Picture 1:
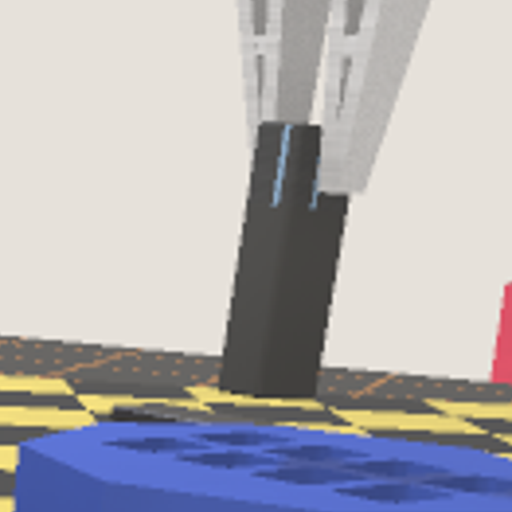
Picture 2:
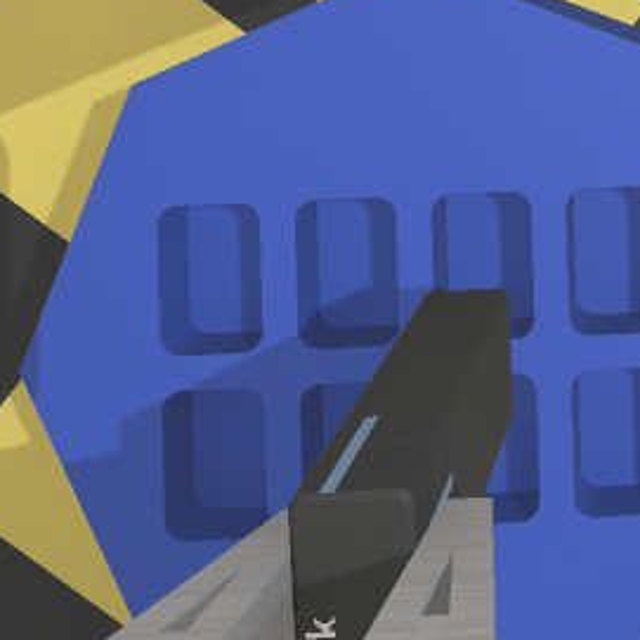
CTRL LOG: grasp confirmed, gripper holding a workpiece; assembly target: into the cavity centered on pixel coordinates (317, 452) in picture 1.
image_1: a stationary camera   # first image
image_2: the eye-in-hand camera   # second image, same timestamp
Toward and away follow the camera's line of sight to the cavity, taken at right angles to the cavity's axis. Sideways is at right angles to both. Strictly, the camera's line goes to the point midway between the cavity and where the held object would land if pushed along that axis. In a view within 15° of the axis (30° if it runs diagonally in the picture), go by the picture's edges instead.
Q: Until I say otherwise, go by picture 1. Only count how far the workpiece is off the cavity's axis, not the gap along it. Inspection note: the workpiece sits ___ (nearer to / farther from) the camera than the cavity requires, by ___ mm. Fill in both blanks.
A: Nearer to, 11.8 mm
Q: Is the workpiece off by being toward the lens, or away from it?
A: Toward the lens, 11.8 mm.
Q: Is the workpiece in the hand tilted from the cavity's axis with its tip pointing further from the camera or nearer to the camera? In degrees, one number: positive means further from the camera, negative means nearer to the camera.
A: -3
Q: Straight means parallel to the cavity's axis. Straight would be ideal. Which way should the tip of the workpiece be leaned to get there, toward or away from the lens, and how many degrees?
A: Away from the lens, 3°
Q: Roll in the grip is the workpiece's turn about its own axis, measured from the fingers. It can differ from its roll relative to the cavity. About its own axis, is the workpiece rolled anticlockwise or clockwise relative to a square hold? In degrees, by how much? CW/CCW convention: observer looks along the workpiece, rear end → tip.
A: 0°
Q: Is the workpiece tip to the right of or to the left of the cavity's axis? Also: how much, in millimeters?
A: left, 9.7 mm
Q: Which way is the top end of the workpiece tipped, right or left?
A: It's tipped right.
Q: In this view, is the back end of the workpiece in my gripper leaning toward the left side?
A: No
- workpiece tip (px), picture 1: [265, 396]
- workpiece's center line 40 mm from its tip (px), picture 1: [306, 146]
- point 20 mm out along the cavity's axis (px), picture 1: [332, 335]
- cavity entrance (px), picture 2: [488, 449]
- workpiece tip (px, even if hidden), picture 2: [469, 354]
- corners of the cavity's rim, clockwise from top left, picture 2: [435, 377], [536, 372], [540, 520], [440, 526]
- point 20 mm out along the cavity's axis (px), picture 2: [451, 533]
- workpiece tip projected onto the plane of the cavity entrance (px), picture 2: [486, 324]
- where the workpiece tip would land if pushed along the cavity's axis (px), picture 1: [258, 457]
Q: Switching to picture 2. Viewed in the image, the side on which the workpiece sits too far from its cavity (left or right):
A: Left
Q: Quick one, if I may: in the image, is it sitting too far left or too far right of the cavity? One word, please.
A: left
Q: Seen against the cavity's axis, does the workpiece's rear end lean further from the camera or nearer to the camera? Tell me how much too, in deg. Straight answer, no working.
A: further, 3°
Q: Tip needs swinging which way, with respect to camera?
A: Away from the camera.
